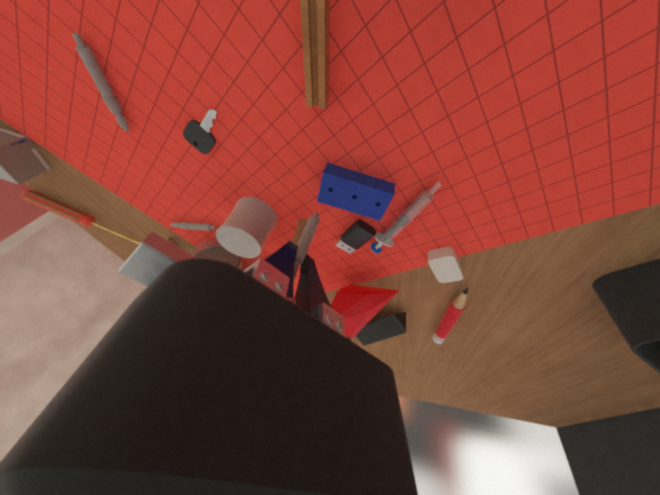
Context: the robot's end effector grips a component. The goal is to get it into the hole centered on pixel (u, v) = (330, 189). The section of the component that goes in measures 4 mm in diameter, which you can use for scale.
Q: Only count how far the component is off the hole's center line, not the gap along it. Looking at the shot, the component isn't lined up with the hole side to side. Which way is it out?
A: Left

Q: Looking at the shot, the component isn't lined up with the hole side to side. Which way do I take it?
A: Right

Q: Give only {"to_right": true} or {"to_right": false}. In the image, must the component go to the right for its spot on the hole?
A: {"to_right": true}

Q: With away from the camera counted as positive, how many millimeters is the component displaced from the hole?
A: 8 mm

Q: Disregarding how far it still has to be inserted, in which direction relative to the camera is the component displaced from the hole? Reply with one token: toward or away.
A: away

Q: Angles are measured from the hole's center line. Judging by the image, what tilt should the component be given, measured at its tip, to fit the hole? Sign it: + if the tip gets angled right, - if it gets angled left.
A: -2°

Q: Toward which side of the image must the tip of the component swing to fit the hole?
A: Left
